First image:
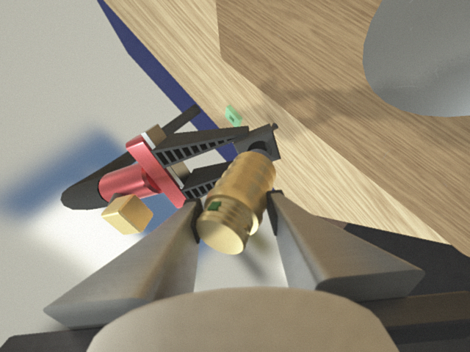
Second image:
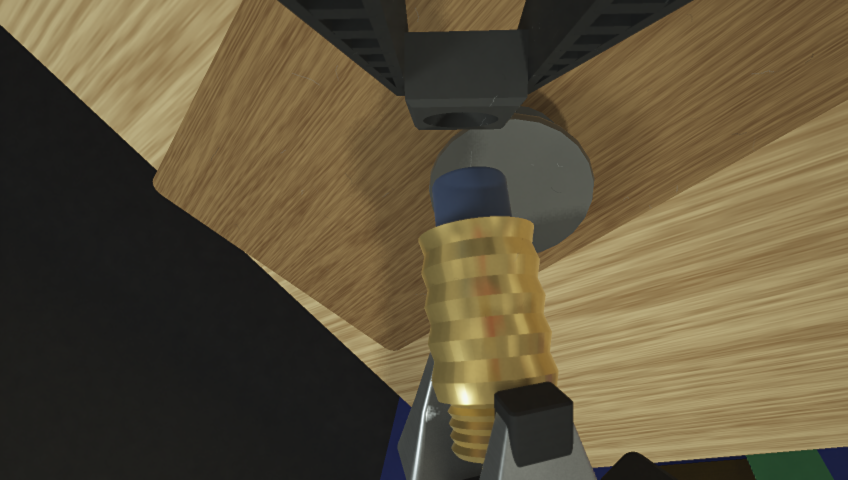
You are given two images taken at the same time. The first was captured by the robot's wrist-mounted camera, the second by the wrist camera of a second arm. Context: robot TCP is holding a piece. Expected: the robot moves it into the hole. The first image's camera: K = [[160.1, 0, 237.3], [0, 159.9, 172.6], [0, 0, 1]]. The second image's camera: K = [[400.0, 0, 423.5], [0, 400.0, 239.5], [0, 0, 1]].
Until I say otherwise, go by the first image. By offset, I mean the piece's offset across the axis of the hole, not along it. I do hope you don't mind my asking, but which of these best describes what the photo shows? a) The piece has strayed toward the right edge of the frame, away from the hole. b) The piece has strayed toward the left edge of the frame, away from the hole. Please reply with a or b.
b
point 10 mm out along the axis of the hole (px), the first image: x=260, y=157
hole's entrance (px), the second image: x=460, y=120
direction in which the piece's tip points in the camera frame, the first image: [0.36, -0.55, 0.76]
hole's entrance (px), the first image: x=259, y=152
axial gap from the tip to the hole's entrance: 18.1 mm
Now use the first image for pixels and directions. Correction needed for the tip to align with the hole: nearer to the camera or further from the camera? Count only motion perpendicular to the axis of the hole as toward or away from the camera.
further
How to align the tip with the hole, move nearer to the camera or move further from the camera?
further
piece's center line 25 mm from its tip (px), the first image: x=249, y=178
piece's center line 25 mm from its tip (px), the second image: x=479, y=264
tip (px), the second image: x=468, y=182
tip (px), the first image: x=258, y=160
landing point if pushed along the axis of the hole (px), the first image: x=256, y=150
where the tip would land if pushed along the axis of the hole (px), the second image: x=468, y=119
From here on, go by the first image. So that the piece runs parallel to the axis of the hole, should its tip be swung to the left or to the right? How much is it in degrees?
21 degrees left
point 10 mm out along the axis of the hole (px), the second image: x=460, y=154
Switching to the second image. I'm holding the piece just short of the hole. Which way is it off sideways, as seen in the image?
Right.
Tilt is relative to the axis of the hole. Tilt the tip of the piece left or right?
Right
